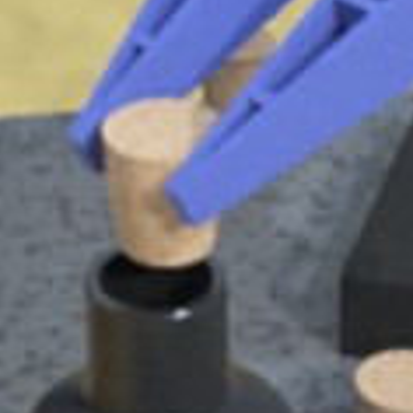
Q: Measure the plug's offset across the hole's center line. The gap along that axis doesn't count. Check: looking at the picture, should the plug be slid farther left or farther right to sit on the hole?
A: Farther left
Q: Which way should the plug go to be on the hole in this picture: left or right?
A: left
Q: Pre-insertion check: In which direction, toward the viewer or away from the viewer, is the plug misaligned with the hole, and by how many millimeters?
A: Away from the viewer, 3.4 mm
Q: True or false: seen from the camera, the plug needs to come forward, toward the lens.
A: True
